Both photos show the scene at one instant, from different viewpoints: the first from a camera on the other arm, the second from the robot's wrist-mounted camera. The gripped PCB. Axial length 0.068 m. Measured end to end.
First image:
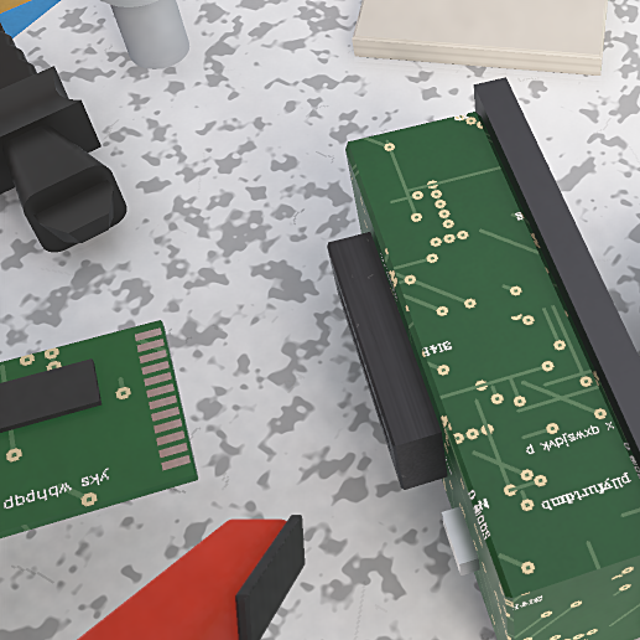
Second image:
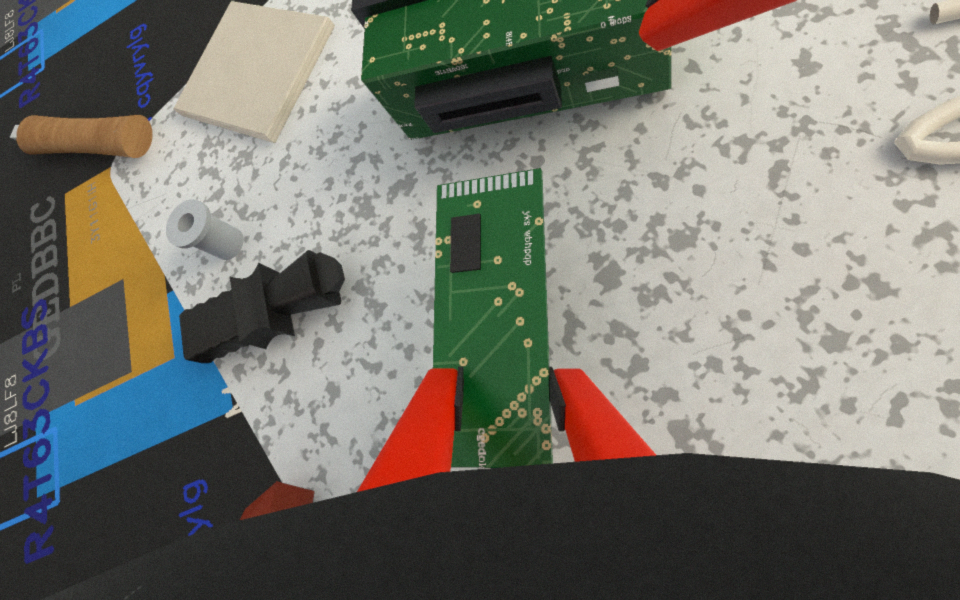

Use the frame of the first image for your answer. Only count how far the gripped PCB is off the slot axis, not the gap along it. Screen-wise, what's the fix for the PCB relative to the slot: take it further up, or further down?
Take it further down on the screen.

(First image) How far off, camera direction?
8.0 mm too close to the camera.

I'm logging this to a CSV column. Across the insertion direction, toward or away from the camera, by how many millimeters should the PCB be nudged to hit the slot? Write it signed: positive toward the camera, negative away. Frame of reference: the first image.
-8.0

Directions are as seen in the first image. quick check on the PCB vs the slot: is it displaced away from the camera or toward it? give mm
toward the camera, 8.0 mm
